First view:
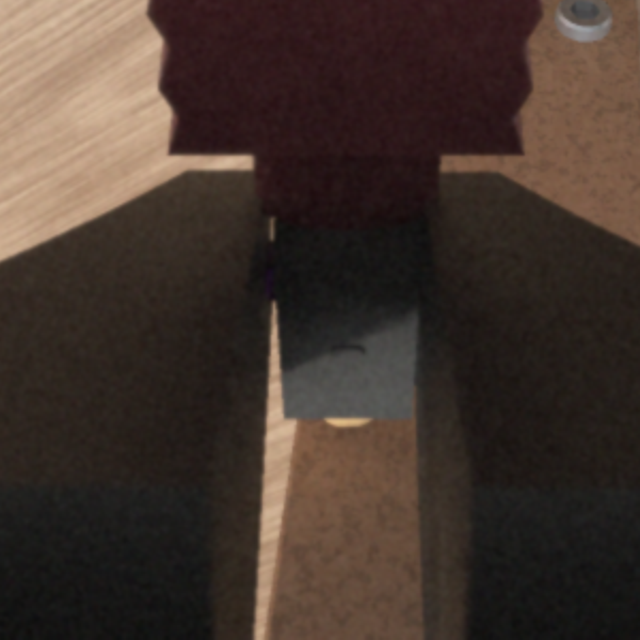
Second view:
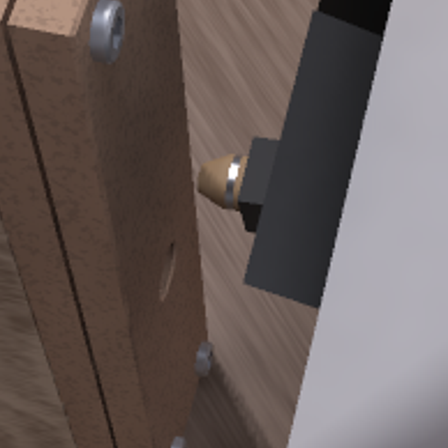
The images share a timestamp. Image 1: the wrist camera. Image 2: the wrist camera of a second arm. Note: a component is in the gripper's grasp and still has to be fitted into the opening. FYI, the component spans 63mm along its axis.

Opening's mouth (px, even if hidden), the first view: (478, 352)
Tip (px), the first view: (348, 409)
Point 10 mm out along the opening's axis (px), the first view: (486, 273)
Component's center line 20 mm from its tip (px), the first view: (347, 262)
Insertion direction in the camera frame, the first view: [-0.02, 0.74, 0.67]
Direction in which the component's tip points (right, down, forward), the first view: [-0.01, 0.67, 0.74]
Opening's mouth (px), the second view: (168, 270)
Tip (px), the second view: (201, 177)
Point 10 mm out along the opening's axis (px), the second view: (244, 286)
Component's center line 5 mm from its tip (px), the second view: (239, 183)
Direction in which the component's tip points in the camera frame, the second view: [-0.98, -0.16, 0.13]
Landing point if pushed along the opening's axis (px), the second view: (183, 174)
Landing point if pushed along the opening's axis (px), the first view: (348, 426)

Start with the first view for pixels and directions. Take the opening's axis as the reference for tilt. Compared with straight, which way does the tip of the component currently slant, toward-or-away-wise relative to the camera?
Away from the camera

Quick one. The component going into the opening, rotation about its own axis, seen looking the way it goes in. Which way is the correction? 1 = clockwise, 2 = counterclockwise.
1

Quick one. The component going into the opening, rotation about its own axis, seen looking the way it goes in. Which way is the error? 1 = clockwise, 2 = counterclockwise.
2

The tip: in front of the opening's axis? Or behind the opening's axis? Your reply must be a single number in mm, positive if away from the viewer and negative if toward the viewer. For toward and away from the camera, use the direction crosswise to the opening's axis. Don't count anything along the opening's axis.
-7.7

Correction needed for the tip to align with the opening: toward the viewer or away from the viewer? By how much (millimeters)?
Away, 7.7 mm

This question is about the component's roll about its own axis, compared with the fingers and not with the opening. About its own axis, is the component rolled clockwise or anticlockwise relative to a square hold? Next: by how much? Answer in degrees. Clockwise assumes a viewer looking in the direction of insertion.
0 degrees
